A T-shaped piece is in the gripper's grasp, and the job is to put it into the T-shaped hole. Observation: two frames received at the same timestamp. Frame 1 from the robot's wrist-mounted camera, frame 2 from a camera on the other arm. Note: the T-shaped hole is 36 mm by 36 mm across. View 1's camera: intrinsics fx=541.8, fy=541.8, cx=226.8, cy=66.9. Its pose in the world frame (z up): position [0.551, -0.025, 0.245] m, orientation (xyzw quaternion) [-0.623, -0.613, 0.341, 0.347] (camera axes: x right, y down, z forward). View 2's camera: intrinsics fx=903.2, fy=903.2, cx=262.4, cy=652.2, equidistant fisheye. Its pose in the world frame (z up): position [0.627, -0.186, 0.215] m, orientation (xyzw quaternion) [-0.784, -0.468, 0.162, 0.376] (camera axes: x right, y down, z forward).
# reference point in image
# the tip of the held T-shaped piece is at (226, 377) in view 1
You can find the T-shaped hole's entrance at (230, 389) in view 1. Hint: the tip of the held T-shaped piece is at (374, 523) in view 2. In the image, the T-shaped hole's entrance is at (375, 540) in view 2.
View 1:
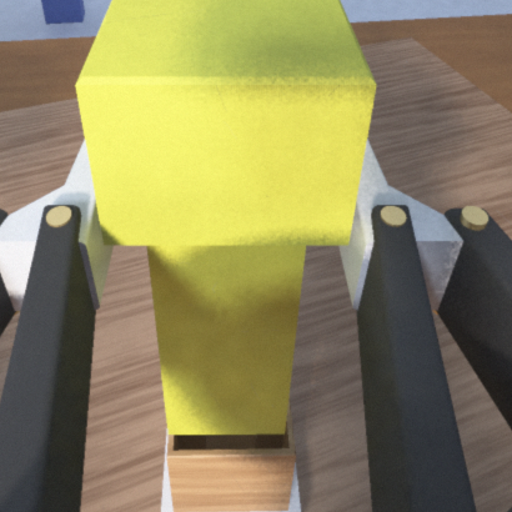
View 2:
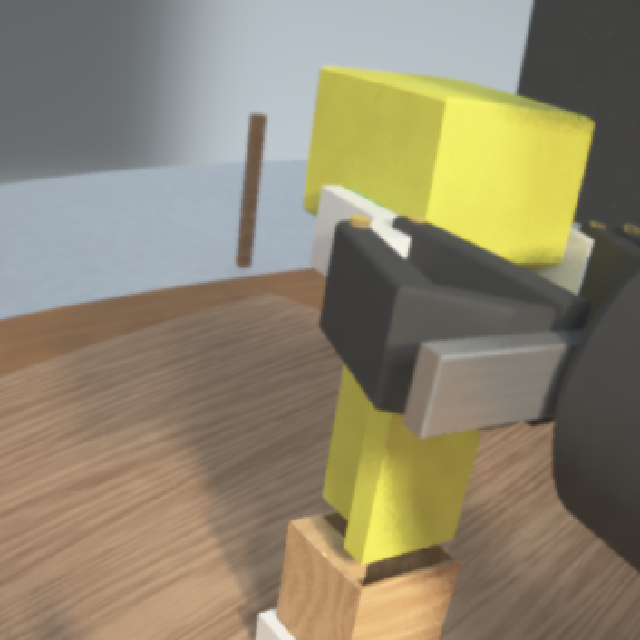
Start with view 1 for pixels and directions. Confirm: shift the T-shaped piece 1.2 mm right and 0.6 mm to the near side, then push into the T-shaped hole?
Yes. It's already straight, so go ahead.
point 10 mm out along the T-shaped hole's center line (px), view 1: (230, 372)
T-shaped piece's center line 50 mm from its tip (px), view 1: (226, 280)
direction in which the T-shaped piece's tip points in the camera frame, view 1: [0.00, 0.85, 0.53]
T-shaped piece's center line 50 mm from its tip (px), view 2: (403, 379)
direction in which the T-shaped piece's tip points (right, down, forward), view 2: [-0.10, 0.74, 0.67]
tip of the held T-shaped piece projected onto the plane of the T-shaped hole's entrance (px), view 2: (371, 539)
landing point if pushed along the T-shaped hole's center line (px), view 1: (226, 387)

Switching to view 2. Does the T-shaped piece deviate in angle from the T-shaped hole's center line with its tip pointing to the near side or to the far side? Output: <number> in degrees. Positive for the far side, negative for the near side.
0
